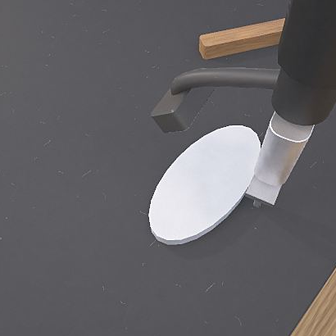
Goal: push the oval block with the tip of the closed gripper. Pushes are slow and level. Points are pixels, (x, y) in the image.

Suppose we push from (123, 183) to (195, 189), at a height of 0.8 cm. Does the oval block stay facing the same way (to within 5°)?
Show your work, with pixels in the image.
In the image, it goes mostly right.
The center of mass is at (207, 179).
The push's line passes below the center of mass.
Pushing right, below the center of mass, turns it counterclockwise.
Answer: No.
